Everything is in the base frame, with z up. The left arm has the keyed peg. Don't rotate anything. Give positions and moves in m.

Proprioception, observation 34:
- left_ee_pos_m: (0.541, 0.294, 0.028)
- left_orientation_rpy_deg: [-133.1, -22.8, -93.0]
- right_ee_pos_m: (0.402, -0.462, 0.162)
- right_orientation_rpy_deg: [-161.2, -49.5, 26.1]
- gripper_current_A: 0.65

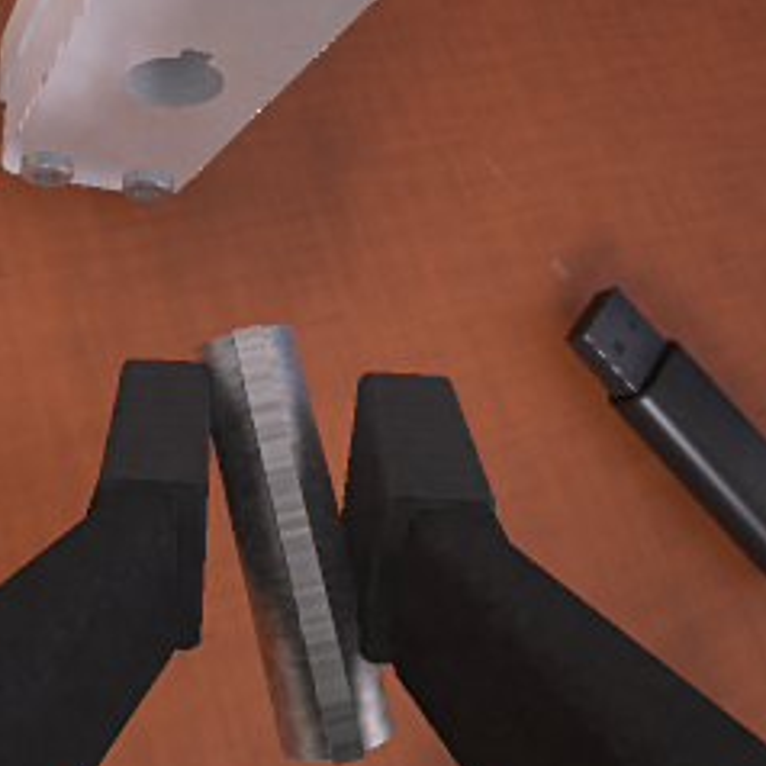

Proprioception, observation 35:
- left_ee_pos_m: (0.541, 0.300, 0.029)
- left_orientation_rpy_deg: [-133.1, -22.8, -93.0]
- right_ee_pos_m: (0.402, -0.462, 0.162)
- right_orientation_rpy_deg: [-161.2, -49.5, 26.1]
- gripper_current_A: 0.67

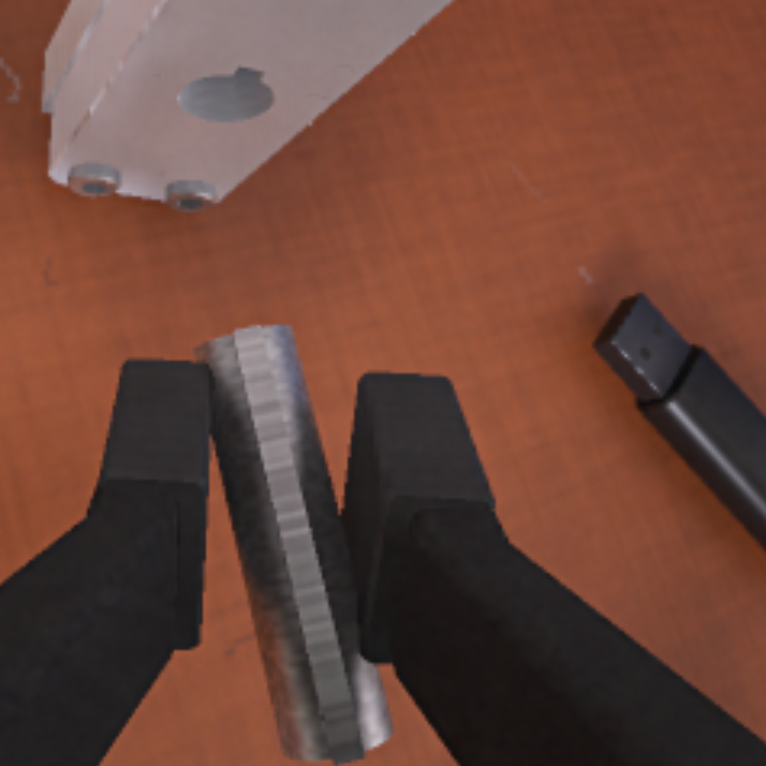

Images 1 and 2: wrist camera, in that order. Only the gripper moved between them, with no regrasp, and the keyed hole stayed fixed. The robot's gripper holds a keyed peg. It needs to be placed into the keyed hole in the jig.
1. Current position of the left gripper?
(0.541, 0.300, 0.029)
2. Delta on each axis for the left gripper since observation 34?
(0.000, 0.006, 0.001)
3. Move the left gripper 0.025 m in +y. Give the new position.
(0.541, 0.325, 0.029)
